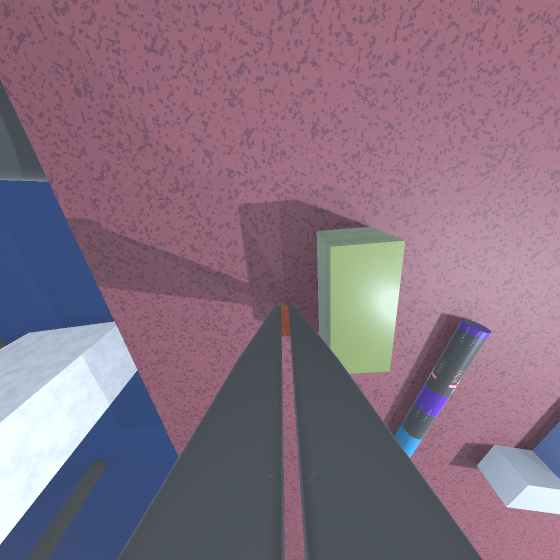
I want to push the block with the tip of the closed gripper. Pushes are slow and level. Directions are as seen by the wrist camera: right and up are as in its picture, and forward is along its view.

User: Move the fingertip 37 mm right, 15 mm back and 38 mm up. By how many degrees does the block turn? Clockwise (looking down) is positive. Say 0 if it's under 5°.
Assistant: 29
